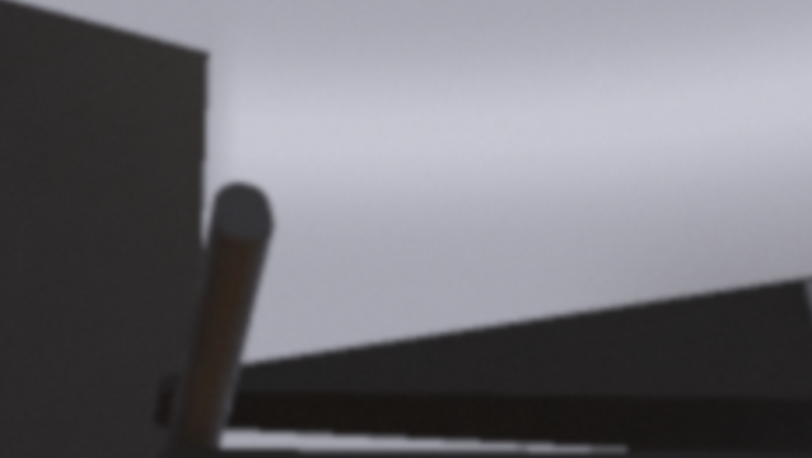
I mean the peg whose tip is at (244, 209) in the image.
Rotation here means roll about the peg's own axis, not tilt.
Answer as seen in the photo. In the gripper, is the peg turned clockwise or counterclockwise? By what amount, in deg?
Counterclockwise, 5°
